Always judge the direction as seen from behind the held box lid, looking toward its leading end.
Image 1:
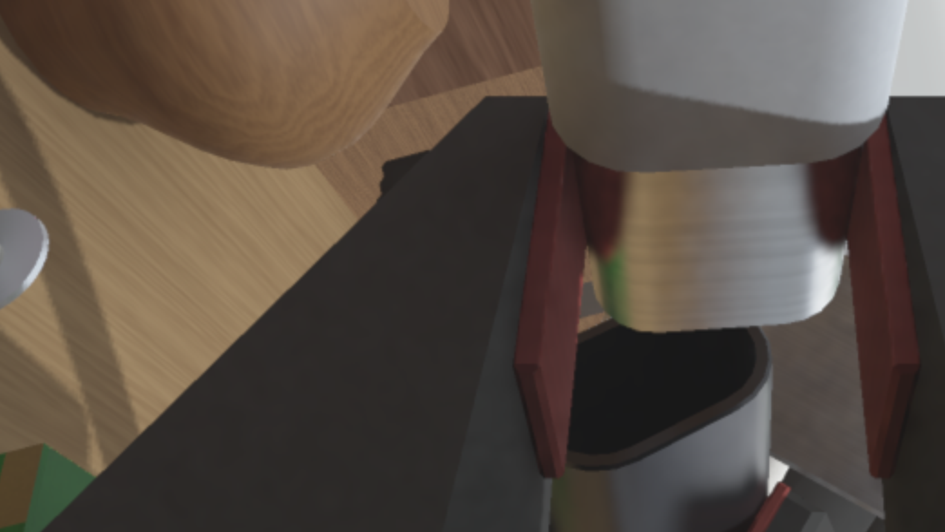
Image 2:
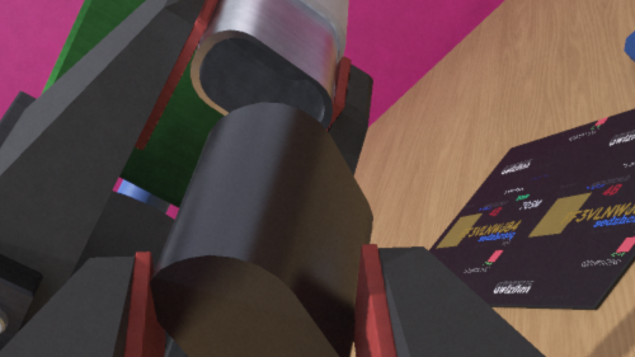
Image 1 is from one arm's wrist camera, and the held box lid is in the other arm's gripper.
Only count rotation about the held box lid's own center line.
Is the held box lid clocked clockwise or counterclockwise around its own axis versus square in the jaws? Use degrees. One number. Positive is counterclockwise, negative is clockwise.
29.4

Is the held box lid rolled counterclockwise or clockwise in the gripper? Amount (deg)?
counterclockwise, 29.4°
